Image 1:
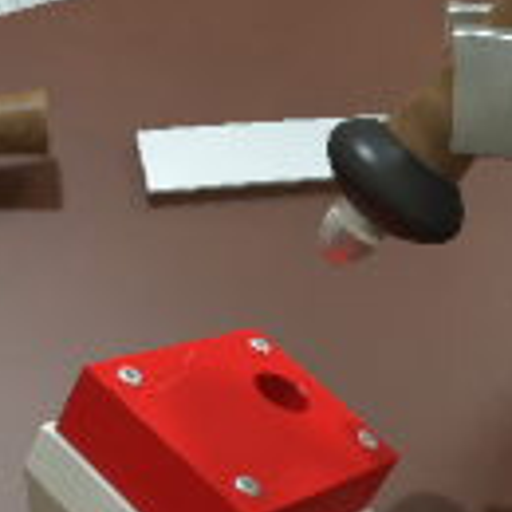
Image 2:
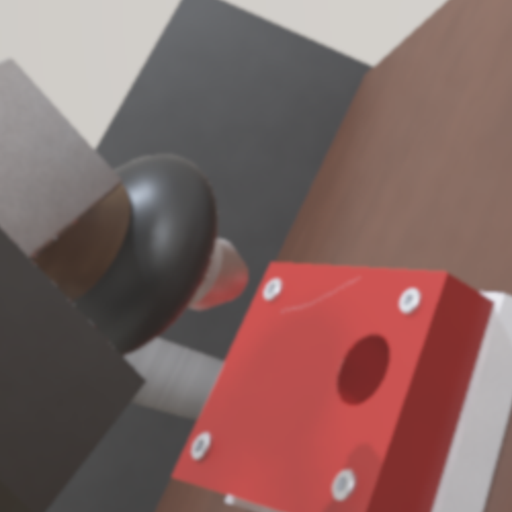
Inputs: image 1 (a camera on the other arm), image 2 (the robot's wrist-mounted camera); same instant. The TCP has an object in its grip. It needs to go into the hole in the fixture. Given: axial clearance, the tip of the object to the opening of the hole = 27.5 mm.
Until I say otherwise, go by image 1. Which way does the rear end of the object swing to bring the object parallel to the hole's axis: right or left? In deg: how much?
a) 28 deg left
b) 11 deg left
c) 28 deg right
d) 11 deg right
b
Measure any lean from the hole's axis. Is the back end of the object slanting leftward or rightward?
It slants rightward.
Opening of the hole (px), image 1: (282, 391)
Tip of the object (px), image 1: (329, 256)
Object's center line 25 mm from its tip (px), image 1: (424, 148)
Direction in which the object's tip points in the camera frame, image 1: [-0.56, 0.61, 0.56]
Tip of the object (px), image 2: (234, 281)
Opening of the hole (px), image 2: (362, 368)
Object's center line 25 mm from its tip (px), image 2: (81, 238)
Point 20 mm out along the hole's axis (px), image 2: (271, 327)
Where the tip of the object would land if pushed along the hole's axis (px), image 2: (360, 342)
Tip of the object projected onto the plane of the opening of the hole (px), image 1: (257, 380)
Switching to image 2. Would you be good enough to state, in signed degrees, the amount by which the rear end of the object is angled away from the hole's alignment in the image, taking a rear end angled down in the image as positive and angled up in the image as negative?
+7°
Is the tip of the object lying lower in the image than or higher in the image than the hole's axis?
Higher
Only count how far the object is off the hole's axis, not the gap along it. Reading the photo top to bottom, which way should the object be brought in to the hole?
Toward the bottom
